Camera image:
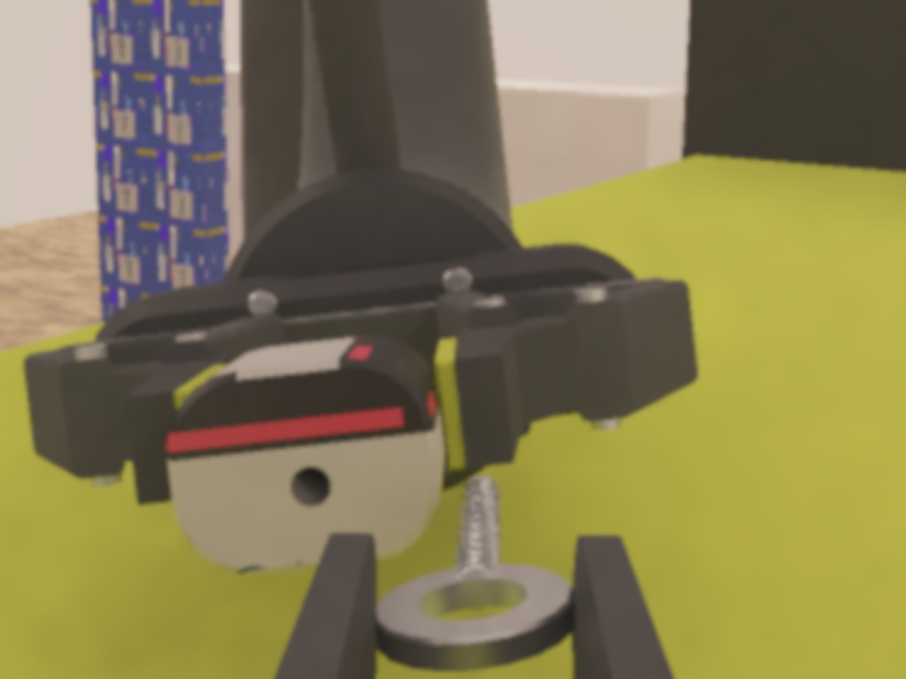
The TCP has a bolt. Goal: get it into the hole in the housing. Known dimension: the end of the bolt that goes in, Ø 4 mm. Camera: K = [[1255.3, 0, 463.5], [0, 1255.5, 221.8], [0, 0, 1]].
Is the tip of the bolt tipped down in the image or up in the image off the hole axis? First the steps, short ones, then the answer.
Tip at (481, 492)
30 mm back along its center line: (475, 594)
If it were straight, that would be at (483, 579)
The difference has a component of 15.1 px down in the image
At about 11.93 px/mm, that's 15.1 / 11.93 = 1.3 mm
Its tail end leans asin(1.3 / 30) = 2° that way, so its tip points up in the image
So: Up
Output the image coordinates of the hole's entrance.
(310, 486)
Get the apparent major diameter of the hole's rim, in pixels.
41
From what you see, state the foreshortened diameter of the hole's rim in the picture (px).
40
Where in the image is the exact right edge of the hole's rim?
(331, 486)
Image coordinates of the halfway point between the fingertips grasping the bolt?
(475, 599)
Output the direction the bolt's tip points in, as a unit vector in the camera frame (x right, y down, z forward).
[0.03, -0.07, 1.00]
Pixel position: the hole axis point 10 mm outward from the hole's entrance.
(297, 510)
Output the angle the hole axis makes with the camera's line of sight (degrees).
15
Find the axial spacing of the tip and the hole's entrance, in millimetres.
1.0
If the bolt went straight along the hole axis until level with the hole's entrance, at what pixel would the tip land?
(481, 490)
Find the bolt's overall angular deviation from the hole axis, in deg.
3
